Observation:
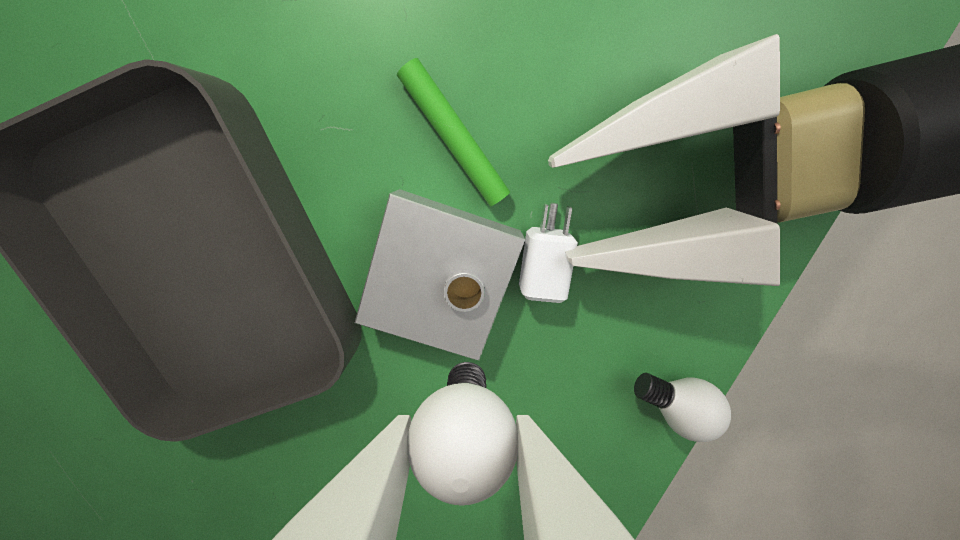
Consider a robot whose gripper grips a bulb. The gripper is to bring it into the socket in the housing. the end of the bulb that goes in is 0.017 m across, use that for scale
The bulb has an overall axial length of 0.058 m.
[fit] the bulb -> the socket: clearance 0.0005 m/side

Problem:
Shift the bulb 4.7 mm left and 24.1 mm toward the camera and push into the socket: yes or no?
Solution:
Yes. It's already straight, so go ahead.
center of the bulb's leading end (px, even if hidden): [467, 377]
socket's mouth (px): [464, 292]
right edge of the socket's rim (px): [481, 294]
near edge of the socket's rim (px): [465, 276]
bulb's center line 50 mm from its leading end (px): [461, 465]
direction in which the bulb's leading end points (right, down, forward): [0.00, -0.29, 0.96]
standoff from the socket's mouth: 42.5 mm
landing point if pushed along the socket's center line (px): [469, 335]
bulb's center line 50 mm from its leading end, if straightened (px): [462, 464]
